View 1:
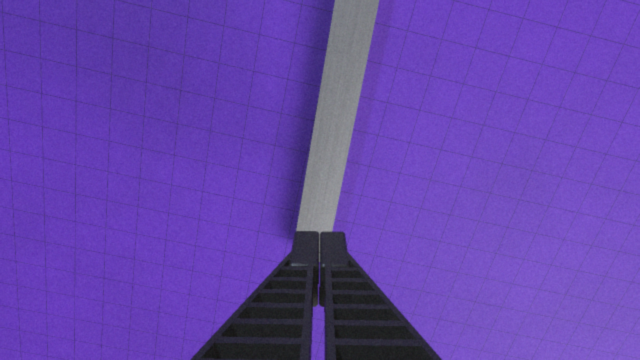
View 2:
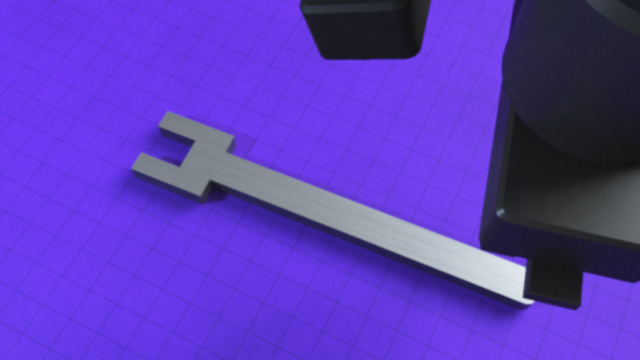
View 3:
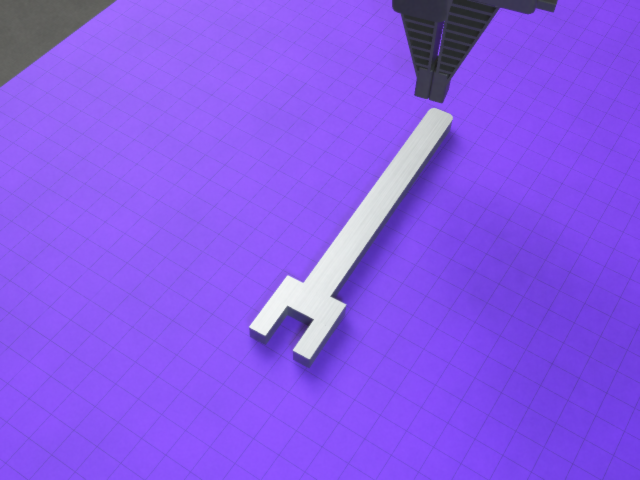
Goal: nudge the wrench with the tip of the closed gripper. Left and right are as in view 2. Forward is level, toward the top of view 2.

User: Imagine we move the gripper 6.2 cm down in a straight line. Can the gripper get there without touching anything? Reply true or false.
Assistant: false
